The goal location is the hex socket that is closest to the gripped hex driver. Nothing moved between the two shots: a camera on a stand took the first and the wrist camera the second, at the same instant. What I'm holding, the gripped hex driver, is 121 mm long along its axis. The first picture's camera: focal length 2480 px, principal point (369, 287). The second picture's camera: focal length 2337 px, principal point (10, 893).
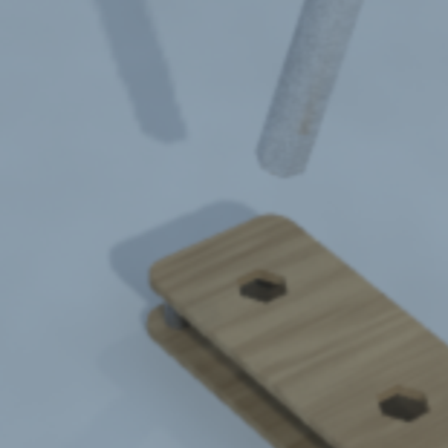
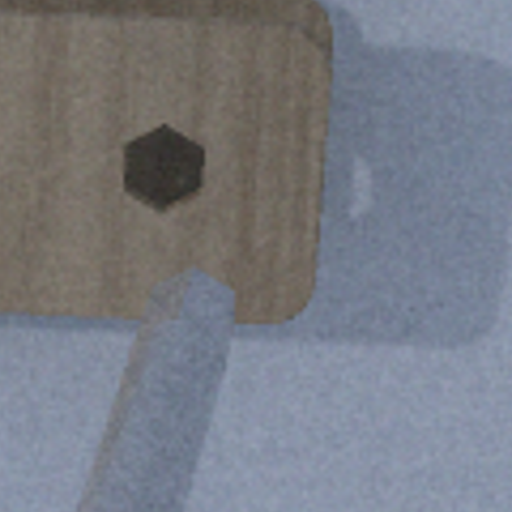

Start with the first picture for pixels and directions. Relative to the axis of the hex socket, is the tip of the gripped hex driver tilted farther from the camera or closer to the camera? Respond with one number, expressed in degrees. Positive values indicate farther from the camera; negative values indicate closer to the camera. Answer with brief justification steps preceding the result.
If it were straight, the gripped hex driver would be seen about 54° from end-on
It's seen about 56° from end-on
Its back end leans 56 - 54 = 2° farther from the camera, so its tip points closer to the camera
Answer: -2
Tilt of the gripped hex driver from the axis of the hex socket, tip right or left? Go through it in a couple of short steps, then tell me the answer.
Tip at (279, 164)
30 mm back along its center line: (326, 22)
If it were straight, that would be at (290, 19)
The difference has a component of 36.7 px right
At about 6.05 px/mm, that's 36.7 / 6.05 = 6.1 mm
Its back end leans asin(6.1 / 30) = 12° that way, so its tip points left
Answer: Left
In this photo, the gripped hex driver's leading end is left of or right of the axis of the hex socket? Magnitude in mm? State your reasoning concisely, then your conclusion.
Tip at (279, 164), hex socket at (262, 286)
Gap along the axis ≈ 21.4 mm
Pushed straight in, it lands at (271, 260)
Its miss has a component of 7.6 px right
Scale that way ≈ 5.66 px/mm
Offset = 7.6 / 5.66 = 1.3 mm
Answer: Right, 1.3 mm
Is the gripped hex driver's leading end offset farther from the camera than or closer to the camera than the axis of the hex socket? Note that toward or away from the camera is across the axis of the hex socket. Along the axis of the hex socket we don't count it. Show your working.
The first picture: tip at (279, 164), hex socket at (262, 286)
The second picture: tip at (195, 306), hex socket at (163, 169)
Let g be the gap along the axis, d the offset away from the first picture's camera, and s the offset to the right in the first picture
s ≈ 1.3 mm
In the first picture it looks 21.3 mm out along the axis: 0.78 g + 0.63 d = 21.3
In the second picture it looks 5.5 mm across the axis (right is positive): 0.84 d - 0.54 s = 5.5
Solving: g = 21.3 mm, d = 7.4 mm
Answer: Farther
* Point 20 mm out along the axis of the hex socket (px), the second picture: (150, 240)
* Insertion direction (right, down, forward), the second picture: [0.12, -0.59, 0.80]
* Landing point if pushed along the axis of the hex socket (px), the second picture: (205, 226)
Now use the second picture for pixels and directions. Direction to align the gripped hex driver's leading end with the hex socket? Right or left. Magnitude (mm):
Left, 5.3 mm
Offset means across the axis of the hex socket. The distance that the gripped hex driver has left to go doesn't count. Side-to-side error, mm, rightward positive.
5.3 mm
